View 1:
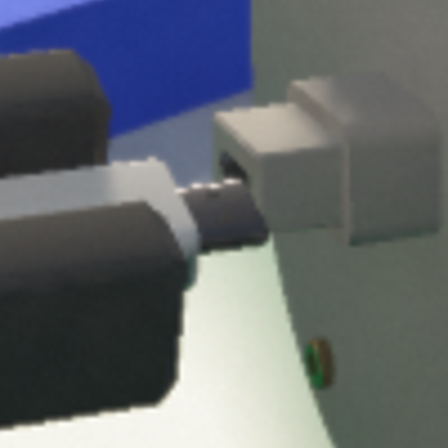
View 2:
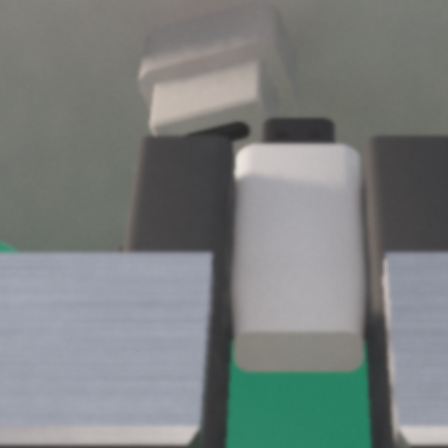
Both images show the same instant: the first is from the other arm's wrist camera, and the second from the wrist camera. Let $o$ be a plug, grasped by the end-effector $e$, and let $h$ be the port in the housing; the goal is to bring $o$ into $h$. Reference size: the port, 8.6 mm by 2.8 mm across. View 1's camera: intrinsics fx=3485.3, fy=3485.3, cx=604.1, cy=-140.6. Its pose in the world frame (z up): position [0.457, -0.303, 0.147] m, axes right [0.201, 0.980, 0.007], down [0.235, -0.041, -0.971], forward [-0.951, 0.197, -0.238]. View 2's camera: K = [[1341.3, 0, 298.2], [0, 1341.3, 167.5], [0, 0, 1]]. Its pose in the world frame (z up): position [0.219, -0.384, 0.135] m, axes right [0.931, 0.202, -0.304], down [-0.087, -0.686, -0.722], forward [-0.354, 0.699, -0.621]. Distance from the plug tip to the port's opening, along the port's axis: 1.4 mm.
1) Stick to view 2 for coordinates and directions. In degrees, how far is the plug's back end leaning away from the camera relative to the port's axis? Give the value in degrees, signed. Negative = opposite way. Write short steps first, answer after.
If it were straight, the plug would be seen about 39° from end-on
It's seen about 39° from end-on
Its back end leans 39 - 39 = 0°
=> 0

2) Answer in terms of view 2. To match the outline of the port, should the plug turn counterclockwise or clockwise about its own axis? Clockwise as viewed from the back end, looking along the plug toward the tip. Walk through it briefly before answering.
Across its tip, its midline runs from (262,125) to (334,125)
Matched to the port, that would run from (264,133) to (333,116)
So it's rolled about 18° clockwise
=> counterclockwise

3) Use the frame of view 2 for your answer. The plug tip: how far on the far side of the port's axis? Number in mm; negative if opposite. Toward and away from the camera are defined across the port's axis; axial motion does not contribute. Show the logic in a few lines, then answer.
View 2: tip at (298,125), port at (215,136)
View 1: tip at (254,212), port at (234,174)
Let g be the gap along the axis, d the offset away from view 2's camera, and s the offset to the right in view 2
s ≈ 9.5 mm
In view 2 it looks -2.0 mm out along the axis: 0.64 g + 0.77 d - 0.04 s = -2.0
In view 1 it looks -1.3 mm out along the axis: 0.96 g + 0.18 d - 0.22 s = -1.3
Solving: g = 1.4 mm, d = -3.3 mm
=> -3.3
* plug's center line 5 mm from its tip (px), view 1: (200,220)
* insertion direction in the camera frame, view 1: [0.91, -0.09, 0.39]
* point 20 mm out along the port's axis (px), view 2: (206,257)
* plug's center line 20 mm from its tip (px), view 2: (298,247)
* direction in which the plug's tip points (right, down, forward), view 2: [0.00, -0.65, 0.76]
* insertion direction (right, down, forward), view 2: [0.00, -0.65, 0.76]
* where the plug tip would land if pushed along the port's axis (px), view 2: (298,117)
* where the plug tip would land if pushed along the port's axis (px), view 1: (270,210)
